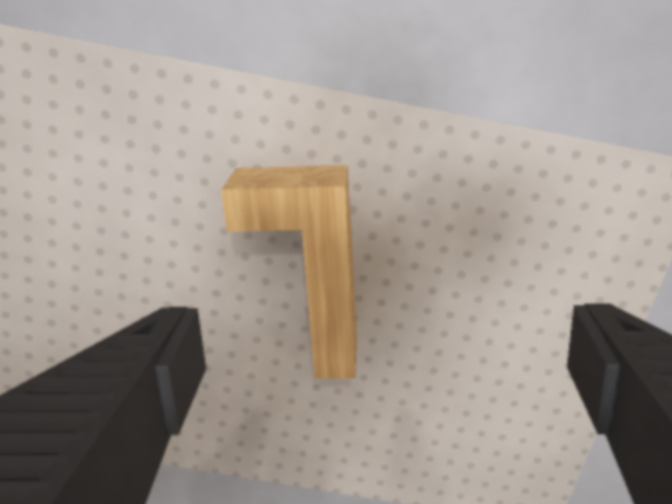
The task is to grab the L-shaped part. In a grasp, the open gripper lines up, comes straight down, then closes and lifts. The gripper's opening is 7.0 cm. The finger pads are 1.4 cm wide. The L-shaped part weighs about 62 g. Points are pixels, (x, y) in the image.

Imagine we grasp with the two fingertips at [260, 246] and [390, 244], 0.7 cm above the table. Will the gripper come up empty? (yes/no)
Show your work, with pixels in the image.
Way in: clear.
The fingers overlap it by 2.5 cm from their tips.
Width at the pads: 2.2 cm
Once gripped, the pads press on it head-on.
Weight: about 62 g
Center of mass: [315, 254], 0.7 cm horizontally from the middle of where it's gripped
The pads can hold that.
Answer: no
